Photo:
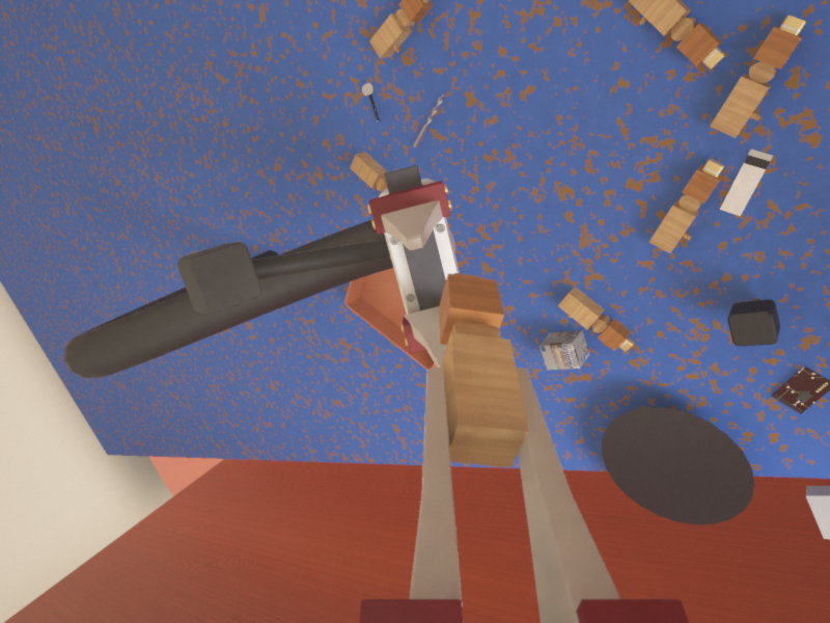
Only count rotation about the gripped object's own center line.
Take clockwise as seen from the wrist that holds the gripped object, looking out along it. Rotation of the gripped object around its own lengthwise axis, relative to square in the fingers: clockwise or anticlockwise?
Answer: clockwise
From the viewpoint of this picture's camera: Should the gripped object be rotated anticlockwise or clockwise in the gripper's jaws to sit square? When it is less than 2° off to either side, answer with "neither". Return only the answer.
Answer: anticlockwise
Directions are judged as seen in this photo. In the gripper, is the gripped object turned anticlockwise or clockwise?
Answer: clockwise
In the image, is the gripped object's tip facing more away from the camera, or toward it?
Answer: away
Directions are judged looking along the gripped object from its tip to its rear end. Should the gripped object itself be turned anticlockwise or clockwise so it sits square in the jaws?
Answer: clockwise
